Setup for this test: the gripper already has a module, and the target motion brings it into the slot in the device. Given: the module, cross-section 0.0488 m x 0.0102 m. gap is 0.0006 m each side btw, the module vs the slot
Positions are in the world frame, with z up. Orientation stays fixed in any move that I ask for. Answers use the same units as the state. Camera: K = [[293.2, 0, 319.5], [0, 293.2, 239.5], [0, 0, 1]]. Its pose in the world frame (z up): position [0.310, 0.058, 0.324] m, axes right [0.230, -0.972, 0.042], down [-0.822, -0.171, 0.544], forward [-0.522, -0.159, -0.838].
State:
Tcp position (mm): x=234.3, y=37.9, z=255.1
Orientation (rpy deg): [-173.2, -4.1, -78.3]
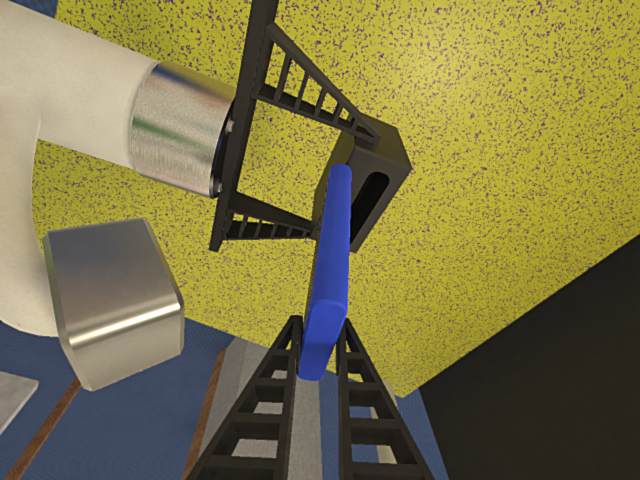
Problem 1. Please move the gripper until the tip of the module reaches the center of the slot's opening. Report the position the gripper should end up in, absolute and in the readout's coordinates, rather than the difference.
x=233.9, y=23.4, z=255.2
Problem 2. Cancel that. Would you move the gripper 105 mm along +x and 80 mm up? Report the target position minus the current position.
x=105.0, y=0.0, z=80.0
